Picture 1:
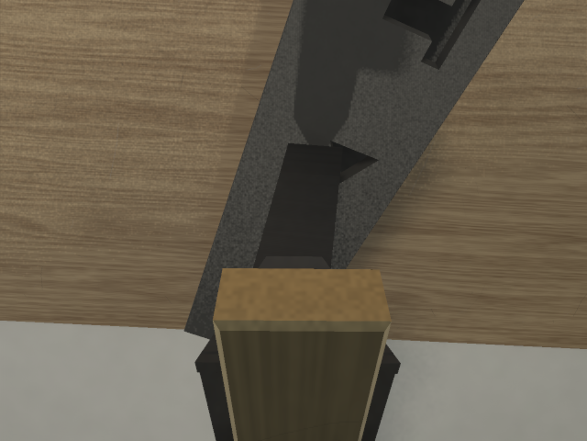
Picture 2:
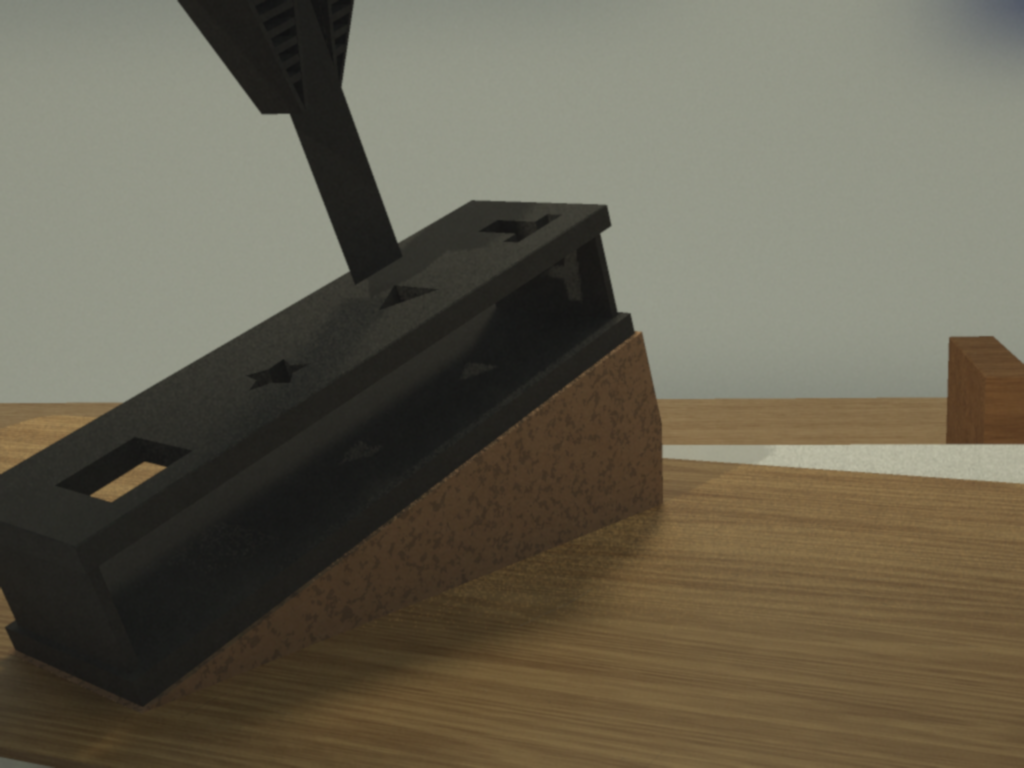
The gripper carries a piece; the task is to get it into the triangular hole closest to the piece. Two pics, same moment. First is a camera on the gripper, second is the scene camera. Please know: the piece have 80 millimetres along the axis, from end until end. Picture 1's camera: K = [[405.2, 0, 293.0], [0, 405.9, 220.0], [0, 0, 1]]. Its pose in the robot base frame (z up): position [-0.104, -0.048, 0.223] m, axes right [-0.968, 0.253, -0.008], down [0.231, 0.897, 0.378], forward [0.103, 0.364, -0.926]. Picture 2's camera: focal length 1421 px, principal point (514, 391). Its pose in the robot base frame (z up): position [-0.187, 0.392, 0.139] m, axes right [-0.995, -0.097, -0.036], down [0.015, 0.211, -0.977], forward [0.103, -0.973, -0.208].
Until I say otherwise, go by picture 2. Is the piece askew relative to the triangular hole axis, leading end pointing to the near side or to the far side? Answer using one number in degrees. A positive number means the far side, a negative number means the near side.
+3
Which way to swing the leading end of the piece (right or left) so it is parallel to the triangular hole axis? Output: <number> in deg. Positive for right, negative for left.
-4
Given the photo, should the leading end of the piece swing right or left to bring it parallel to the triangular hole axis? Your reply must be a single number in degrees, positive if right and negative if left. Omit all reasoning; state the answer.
-4
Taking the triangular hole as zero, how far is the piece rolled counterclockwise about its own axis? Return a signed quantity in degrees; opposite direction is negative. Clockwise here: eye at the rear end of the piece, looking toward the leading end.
+20
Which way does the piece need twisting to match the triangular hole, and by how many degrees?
Clockwise, 20°
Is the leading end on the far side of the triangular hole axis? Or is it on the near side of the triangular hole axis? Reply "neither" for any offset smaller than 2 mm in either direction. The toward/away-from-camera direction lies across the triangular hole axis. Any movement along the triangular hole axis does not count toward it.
Far side
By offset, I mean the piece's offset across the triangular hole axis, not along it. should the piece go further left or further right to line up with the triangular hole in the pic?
further right
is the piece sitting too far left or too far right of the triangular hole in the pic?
too far left
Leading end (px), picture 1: (314, 158)
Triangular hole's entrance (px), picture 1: (348, 162)
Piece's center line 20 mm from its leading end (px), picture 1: (307, 196)
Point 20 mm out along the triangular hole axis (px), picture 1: (347, 194)
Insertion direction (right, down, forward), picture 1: [0.12, -0.61, 0.78]
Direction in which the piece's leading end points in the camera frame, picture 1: [0.14, -0.68, 0.72]
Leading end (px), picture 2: (369, 268)
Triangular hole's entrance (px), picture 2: (404, 294)
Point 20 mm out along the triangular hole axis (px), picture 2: (385, 230)
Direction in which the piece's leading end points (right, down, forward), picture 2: [0.28, 0.84, 0.47]
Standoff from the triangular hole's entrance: 7.3 mm
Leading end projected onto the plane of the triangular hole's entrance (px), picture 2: (376, 290)
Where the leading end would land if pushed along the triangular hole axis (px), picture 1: (316, 148)
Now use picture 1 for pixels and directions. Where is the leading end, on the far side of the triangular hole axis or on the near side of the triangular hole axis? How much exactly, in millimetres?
4.9 mm to the near side
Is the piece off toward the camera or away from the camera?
toward the camera
